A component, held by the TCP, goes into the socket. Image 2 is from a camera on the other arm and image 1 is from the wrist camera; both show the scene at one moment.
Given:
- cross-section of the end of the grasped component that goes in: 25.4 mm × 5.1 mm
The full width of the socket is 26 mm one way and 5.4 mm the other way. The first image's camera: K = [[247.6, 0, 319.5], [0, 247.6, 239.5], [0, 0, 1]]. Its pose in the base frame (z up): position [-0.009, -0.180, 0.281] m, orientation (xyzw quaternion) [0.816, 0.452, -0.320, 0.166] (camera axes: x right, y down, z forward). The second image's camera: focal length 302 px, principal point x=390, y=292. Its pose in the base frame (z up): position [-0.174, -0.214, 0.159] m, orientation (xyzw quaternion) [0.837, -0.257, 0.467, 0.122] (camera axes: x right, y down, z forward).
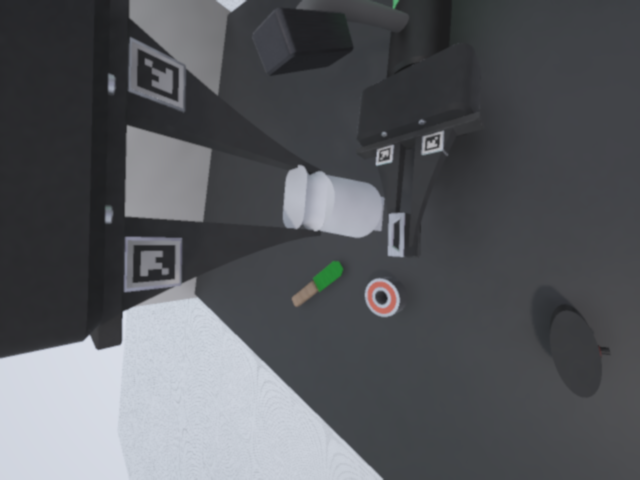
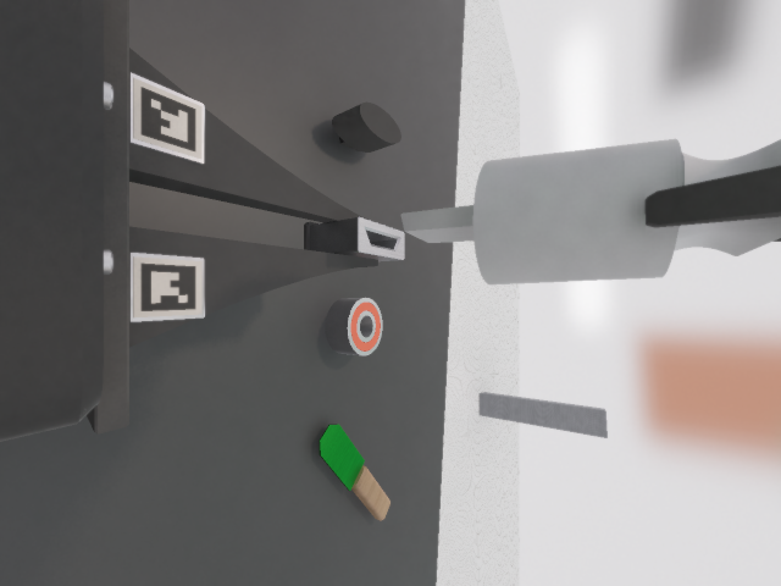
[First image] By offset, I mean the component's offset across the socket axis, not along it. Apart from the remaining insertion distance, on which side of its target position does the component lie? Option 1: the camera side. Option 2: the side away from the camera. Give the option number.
2

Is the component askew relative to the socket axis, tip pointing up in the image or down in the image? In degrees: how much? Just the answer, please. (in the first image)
0°

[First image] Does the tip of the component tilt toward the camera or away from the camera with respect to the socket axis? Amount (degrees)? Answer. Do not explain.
toward, 3°

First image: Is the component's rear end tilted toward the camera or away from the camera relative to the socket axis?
away
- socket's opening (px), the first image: x=395, y=234
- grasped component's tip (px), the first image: x=380, y=214
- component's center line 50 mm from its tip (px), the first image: x=335, y=205
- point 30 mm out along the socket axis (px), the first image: x=376, y=232
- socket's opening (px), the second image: x=384, y=240
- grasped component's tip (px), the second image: x=417, y=230
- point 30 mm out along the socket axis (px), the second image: x=447, y=233
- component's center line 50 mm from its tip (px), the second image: x=579, y=218
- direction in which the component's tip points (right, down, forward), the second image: [-0.83, -0.04, 0.55]
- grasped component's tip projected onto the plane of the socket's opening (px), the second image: x=364, y=237
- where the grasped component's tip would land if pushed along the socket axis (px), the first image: x=395, y=217

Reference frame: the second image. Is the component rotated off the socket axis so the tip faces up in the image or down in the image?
up
